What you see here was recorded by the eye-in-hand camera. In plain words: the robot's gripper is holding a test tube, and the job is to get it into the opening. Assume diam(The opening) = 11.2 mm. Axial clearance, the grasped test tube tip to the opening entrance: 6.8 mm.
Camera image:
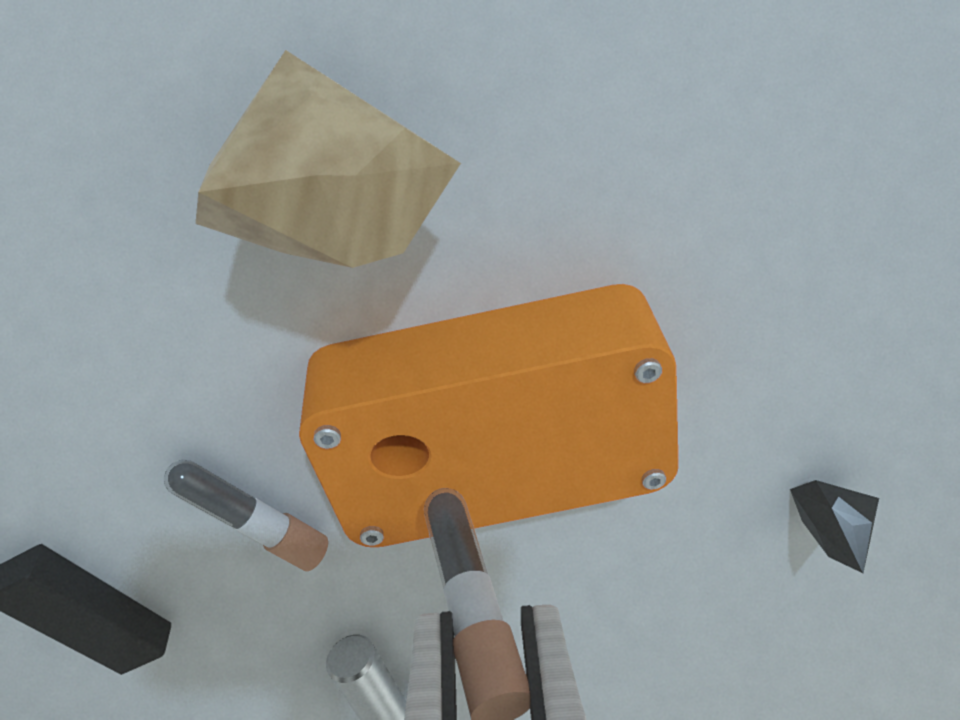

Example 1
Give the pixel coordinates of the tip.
(440, 493)
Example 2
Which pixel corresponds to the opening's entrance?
(399, 457)
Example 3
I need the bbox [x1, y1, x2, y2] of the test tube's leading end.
[431, 487, 450, 500]
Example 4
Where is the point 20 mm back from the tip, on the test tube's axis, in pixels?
(466, 583)
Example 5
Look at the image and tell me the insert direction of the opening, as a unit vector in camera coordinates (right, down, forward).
[-0.10, -0.62, 0.77]
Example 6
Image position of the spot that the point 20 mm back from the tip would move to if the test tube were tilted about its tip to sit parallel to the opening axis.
(447, 584)
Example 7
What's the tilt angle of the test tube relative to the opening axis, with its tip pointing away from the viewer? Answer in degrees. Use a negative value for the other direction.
-1
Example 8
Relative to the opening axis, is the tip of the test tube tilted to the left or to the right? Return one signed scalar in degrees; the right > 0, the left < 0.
-9
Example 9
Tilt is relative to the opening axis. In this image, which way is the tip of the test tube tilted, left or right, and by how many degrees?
Left, 9 degrees
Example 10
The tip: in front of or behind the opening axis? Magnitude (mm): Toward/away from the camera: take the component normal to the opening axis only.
3.3 mm behind
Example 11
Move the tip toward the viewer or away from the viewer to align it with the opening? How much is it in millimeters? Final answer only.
3.3 mm toward
